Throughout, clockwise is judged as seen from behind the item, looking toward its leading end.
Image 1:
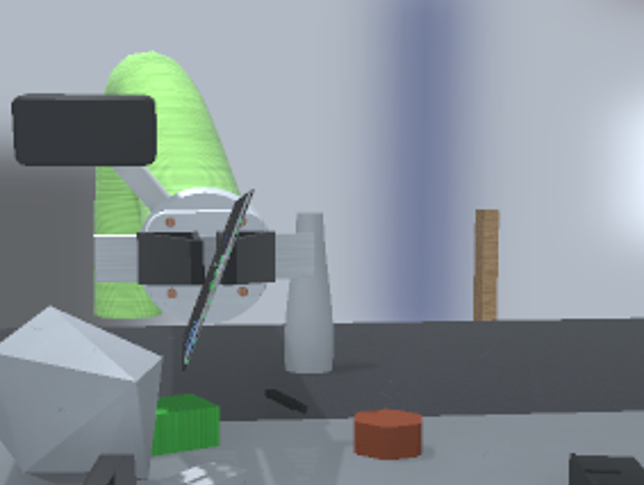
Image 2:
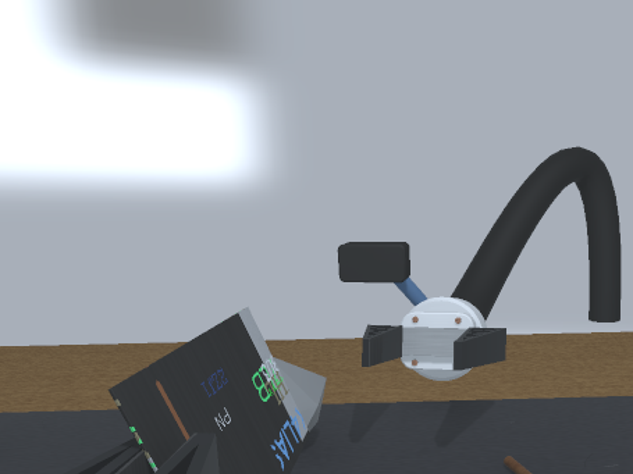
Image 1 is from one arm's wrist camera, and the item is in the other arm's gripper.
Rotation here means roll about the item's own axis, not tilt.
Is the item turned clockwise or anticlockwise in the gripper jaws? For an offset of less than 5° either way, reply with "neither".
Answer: anticlockwise
